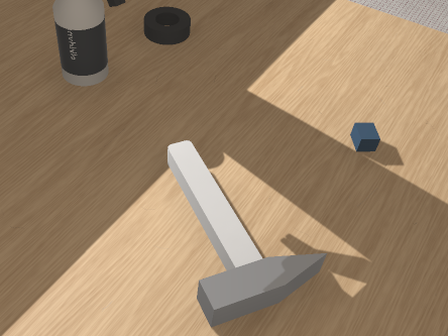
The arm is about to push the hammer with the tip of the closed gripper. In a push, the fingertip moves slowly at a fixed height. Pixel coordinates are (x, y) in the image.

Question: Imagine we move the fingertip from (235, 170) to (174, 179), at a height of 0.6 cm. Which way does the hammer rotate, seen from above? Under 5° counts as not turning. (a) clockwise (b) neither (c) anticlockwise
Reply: c

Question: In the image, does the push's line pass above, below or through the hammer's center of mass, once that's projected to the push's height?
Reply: Above it

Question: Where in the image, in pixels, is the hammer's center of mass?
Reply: (249, 278)
